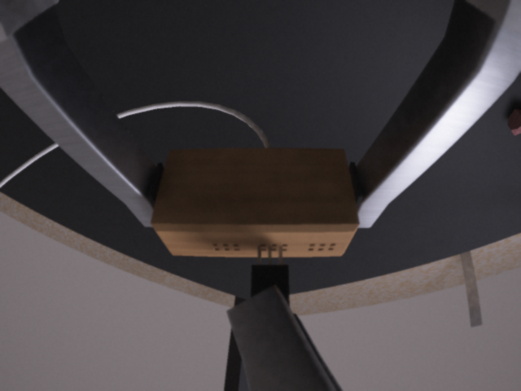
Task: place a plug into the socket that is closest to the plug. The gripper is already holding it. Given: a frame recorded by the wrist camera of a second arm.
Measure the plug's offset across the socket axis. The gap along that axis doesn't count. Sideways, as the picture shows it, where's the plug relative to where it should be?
Too far left

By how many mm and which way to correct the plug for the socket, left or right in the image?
1.3 mm right

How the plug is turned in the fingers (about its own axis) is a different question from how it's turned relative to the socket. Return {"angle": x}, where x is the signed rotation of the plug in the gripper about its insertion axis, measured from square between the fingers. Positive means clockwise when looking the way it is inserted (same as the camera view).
{"angle": 19}

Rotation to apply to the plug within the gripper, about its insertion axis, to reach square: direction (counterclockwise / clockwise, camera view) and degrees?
counterclockwise, 19°
